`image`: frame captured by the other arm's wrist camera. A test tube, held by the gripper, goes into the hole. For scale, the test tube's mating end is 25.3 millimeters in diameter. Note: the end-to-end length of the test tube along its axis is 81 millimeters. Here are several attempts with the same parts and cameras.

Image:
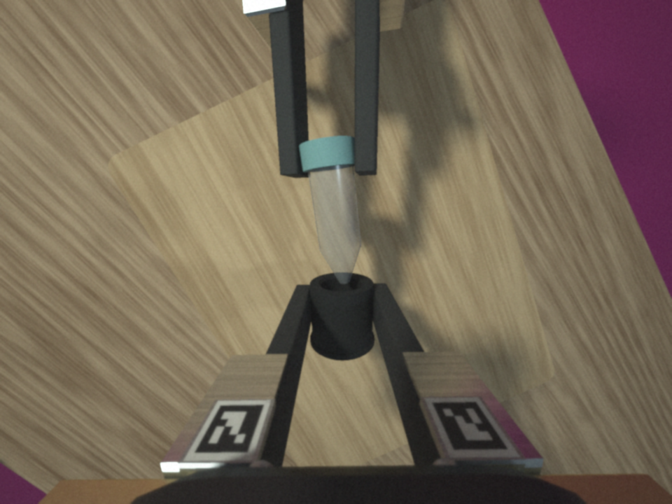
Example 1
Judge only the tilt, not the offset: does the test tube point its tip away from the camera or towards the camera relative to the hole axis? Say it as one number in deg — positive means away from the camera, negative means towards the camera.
2.4
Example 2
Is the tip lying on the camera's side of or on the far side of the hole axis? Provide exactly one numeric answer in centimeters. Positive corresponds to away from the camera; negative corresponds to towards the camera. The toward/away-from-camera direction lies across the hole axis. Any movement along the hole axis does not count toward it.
-0.04
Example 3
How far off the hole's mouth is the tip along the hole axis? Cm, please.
0.05 cm

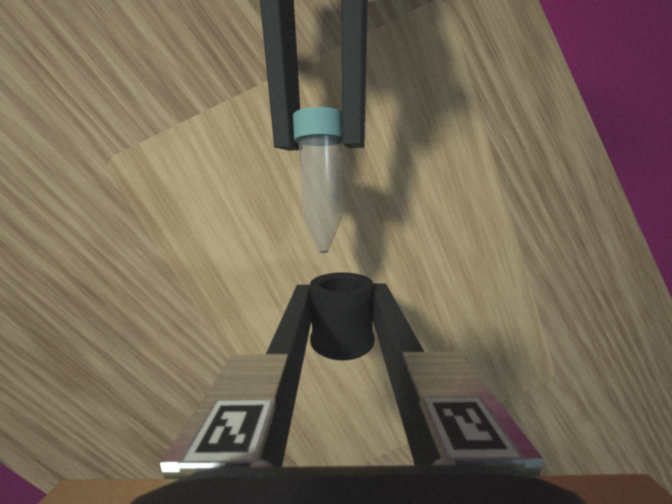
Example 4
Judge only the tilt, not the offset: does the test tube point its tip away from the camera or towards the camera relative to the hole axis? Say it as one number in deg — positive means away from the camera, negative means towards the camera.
0.0
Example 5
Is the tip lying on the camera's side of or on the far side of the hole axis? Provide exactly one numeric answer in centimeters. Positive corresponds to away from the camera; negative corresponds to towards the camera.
1.14
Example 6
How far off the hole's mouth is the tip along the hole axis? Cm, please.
1.75 cm

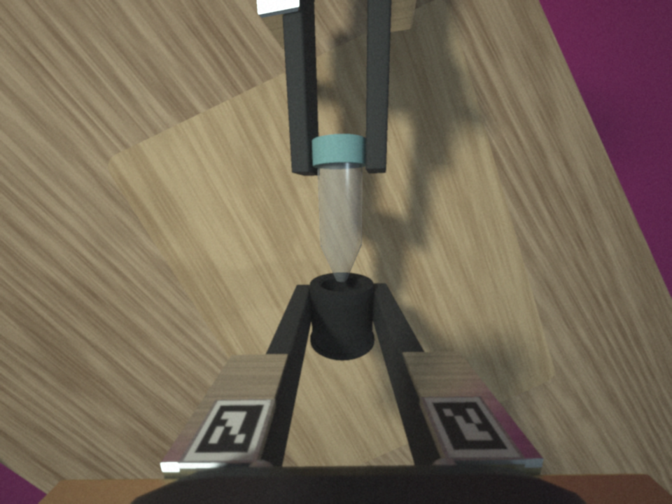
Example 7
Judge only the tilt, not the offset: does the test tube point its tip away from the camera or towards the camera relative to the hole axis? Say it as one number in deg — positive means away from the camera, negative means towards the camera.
0.0
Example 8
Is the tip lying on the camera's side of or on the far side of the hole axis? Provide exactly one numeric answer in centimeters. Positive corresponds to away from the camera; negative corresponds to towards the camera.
0.00
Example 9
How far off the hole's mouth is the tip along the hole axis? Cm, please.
0.15 cm
